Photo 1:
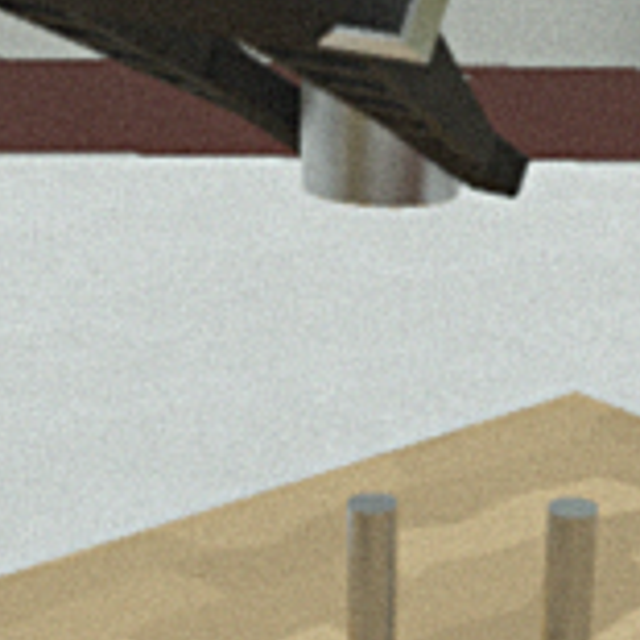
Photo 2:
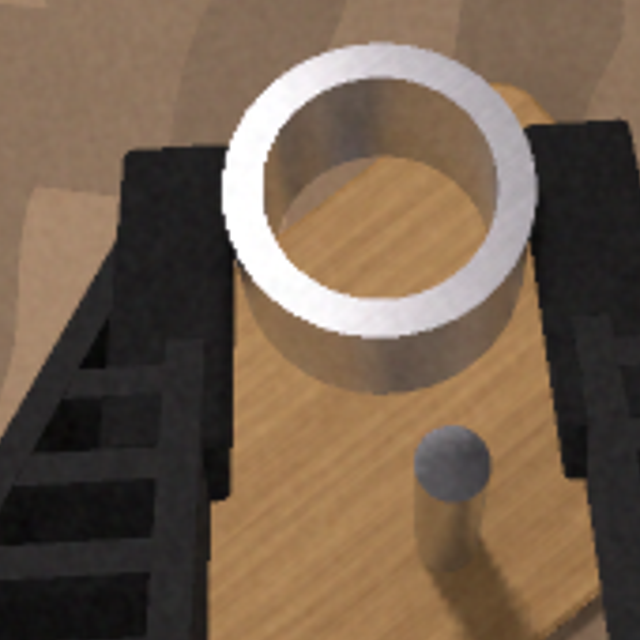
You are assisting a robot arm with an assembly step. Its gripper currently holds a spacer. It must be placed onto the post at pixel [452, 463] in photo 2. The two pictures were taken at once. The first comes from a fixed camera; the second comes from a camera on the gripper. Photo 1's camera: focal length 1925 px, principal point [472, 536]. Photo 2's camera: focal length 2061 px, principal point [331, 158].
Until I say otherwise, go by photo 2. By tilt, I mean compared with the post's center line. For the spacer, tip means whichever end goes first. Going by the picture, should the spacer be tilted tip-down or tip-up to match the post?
tip-up

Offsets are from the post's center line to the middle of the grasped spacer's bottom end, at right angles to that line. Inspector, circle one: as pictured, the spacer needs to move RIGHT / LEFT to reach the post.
Right

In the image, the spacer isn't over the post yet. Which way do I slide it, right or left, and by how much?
Right, 7 mm

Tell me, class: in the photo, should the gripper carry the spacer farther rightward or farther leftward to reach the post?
It should carry it farther rightward.

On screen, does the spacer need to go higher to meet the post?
No

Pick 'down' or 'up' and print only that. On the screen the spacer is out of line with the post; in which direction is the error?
up

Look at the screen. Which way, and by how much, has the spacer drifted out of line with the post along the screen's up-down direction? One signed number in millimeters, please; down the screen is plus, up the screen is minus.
-10 mm
